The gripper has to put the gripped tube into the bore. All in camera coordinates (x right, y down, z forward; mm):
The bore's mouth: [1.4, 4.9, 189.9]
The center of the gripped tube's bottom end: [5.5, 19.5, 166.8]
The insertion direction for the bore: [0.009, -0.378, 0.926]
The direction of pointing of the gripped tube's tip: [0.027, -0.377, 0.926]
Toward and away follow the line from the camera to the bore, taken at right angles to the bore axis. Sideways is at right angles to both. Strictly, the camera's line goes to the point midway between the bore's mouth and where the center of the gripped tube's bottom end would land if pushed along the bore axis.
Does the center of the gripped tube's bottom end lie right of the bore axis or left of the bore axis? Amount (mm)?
4 mm right
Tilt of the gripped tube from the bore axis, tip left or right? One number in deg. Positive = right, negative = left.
+1
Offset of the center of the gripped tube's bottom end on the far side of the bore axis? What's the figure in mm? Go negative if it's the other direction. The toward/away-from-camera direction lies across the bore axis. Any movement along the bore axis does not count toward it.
+5
